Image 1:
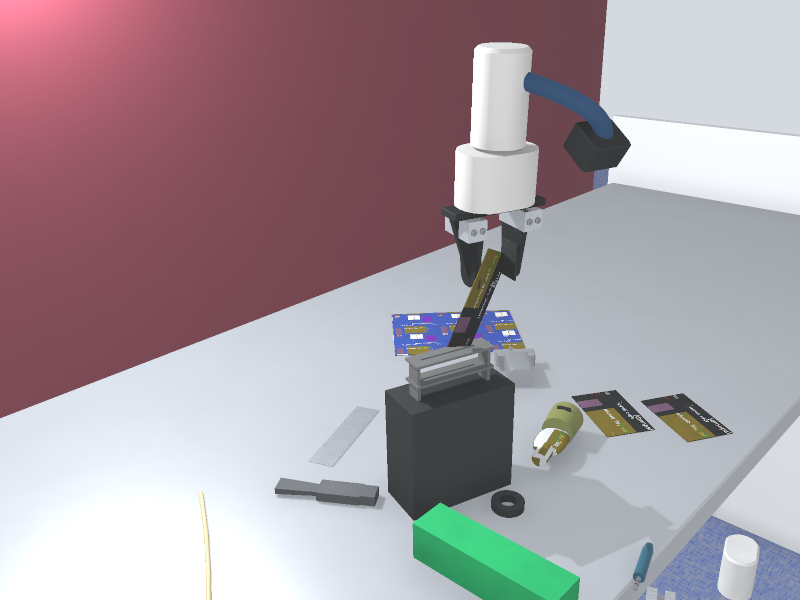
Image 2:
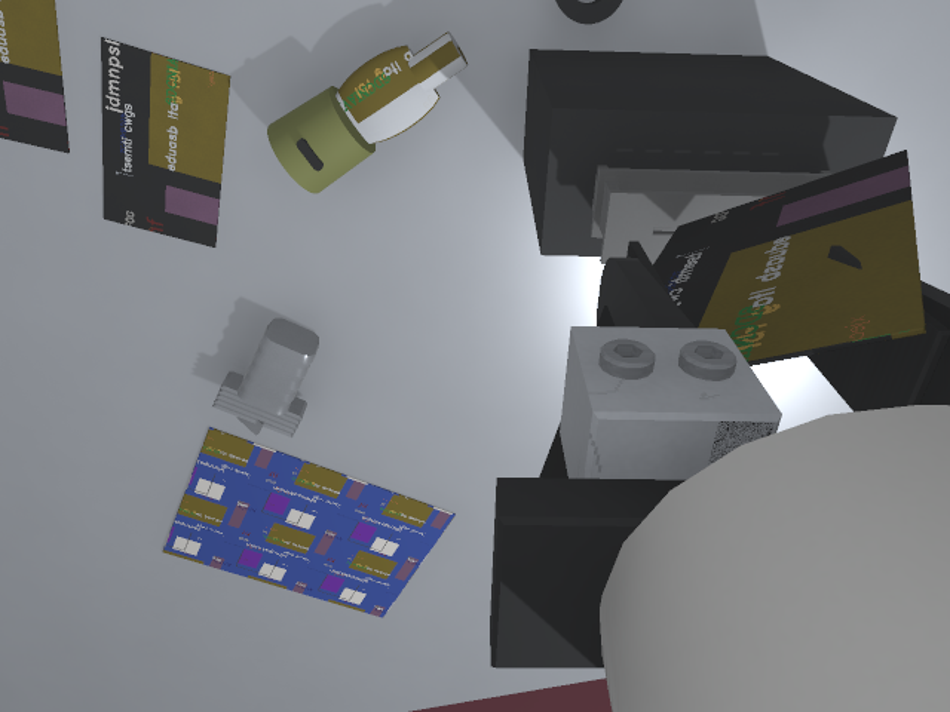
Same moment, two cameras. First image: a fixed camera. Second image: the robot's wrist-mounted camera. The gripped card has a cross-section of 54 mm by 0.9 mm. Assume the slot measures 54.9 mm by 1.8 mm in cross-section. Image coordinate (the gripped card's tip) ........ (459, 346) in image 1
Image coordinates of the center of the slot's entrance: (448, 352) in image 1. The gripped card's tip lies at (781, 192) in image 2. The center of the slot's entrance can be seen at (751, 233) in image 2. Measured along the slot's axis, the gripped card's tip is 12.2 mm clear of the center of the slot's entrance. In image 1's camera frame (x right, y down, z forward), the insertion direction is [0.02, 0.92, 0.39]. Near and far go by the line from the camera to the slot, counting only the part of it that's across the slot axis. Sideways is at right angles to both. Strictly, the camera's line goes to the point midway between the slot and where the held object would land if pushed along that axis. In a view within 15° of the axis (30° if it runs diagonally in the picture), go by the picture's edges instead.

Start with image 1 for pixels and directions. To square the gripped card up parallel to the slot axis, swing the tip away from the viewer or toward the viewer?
Away
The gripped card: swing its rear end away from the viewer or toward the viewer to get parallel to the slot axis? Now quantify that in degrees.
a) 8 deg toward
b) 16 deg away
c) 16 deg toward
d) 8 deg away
c
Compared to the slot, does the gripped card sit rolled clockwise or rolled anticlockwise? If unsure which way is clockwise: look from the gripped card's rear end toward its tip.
Anticlockwise
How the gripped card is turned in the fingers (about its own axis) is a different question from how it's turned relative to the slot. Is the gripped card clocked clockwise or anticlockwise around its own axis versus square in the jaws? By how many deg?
Anticlockwise, 32 deg
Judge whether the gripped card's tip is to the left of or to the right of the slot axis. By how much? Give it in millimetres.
Right, 9 mm
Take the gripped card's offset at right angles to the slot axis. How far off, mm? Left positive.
-9 mm
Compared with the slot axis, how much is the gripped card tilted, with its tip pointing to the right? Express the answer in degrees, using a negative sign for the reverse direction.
-22
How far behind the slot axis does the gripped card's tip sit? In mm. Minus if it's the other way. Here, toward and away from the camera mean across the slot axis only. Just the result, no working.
-13
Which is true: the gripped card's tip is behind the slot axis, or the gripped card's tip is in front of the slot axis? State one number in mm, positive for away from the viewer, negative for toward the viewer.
-13
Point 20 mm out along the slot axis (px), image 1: (448, 331)
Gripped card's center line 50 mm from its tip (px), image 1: (482, 291)
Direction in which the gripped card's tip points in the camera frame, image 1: [-0.37, 0.92, 0.13]
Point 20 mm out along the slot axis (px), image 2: (779, 264)
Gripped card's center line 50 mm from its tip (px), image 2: (752, 274)
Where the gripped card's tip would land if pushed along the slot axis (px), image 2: (764, 176)
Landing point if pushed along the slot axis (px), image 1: (459, 359)
